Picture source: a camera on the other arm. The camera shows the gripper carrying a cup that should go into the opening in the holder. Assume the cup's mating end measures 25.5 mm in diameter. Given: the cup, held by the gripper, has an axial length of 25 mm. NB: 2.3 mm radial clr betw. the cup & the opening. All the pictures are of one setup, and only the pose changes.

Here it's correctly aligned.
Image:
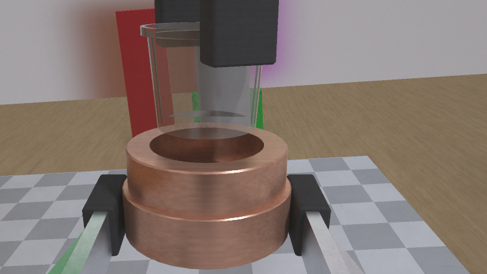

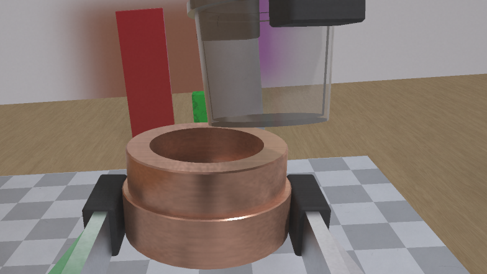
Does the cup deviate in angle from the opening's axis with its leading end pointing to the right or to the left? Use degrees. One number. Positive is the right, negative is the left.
4
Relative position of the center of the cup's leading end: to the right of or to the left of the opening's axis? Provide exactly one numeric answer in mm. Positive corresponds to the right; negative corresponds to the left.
14.3
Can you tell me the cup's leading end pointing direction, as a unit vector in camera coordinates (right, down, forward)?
[0.05, 0.99, 0.15]
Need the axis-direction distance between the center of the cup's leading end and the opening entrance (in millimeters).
11.2 mm

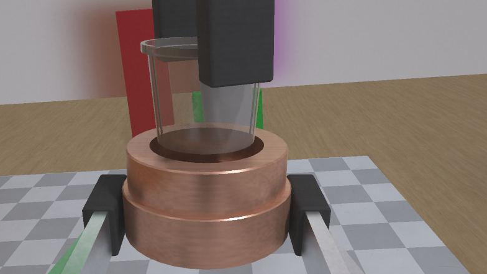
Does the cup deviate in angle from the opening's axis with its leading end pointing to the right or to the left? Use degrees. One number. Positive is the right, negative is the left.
0
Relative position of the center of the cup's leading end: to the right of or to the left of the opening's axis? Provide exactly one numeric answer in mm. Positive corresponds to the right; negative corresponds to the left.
-0.2
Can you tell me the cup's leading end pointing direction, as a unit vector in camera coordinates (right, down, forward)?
[0.00, 0.94, 0.33]
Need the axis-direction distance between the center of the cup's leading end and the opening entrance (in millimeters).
1.0 mm

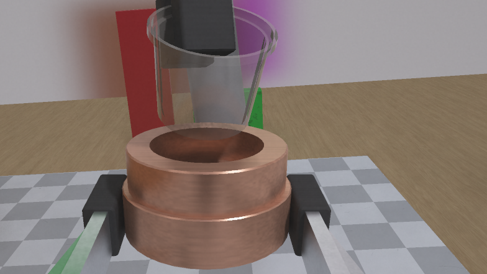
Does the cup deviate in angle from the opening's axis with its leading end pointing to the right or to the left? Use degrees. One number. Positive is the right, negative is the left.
-5
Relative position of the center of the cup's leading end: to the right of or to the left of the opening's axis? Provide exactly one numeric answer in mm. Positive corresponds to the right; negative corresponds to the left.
-0.8
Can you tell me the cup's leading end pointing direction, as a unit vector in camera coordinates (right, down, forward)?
[-0.10, 0.77, 0.63]
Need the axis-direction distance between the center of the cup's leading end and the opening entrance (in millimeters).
6.2 mm

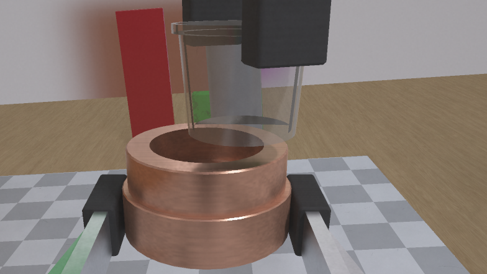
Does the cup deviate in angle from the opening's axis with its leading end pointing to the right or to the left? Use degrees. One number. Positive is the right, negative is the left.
1
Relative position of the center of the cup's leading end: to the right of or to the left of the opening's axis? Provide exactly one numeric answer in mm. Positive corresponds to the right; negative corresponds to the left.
8.7
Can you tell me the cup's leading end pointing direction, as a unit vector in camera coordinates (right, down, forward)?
[0.01, 0.95, 0.32]
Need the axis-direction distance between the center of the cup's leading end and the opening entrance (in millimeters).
6.2 mm

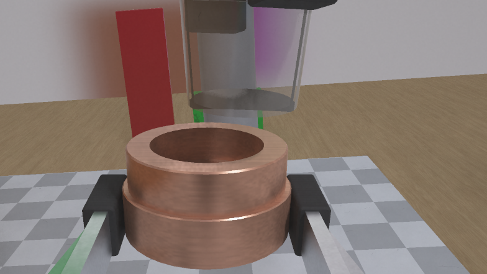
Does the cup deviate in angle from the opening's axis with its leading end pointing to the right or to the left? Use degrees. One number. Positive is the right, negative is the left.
-1
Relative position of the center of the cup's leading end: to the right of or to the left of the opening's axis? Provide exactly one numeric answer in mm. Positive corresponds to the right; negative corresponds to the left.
8.6
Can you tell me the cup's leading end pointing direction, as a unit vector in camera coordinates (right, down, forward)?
[-0.01, 0.94, 0.35]
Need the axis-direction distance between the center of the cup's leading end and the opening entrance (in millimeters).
13.0 mm

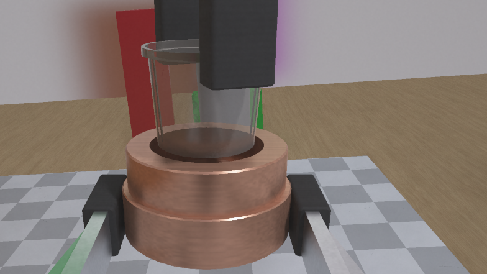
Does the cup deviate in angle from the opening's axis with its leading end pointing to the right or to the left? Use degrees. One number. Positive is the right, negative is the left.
0
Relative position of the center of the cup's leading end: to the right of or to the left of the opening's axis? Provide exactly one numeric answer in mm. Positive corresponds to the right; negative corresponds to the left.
-0.2
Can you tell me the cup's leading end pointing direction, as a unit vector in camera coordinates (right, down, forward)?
[0.00, 0.94, 0.34]
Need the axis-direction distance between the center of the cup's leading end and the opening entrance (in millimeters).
0.2 mm

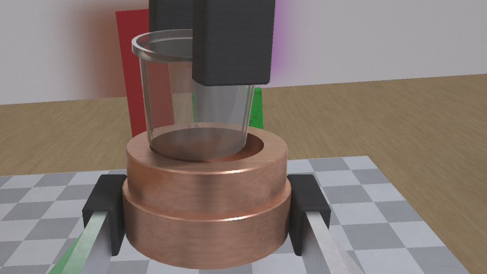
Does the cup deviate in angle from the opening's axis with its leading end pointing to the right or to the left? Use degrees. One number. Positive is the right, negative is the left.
-2
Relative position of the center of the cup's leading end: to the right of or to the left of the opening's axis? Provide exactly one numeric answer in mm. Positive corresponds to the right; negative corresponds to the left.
-2.5
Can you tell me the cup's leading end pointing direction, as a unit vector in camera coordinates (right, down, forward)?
[-0.04, 0.90, 0.44]
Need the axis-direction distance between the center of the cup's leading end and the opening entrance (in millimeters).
1.7 mm
